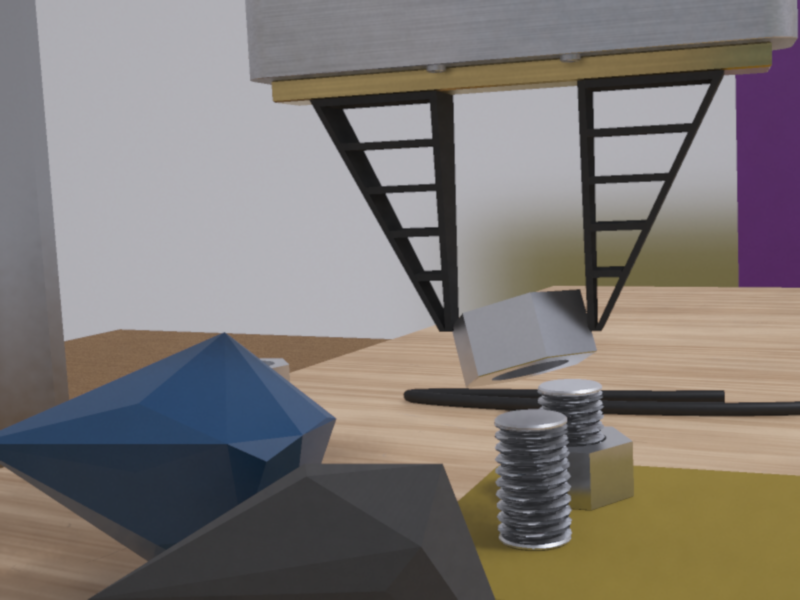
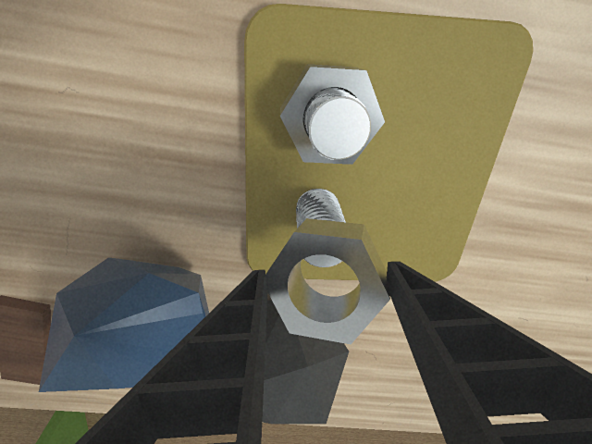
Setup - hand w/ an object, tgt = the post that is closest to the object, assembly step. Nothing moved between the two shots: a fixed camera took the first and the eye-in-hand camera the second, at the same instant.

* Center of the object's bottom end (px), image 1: [530, 370]
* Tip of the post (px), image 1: [530, 417]
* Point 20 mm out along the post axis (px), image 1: [527, 342]
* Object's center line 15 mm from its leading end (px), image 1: [516, 315]
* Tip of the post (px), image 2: [325, 247]
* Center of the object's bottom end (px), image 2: [331, 267]
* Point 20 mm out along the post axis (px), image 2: [333, 281]
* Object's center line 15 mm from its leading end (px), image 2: [324, 286]
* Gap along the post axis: 12.7 mm
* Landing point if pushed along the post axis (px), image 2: [326, 246]
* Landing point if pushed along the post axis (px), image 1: [532, 417]
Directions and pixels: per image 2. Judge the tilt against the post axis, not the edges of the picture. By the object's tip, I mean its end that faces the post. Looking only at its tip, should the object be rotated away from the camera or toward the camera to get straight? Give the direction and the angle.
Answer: Toward the camera, 17°
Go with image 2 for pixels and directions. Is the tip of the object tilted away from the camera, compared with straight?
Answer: Yes
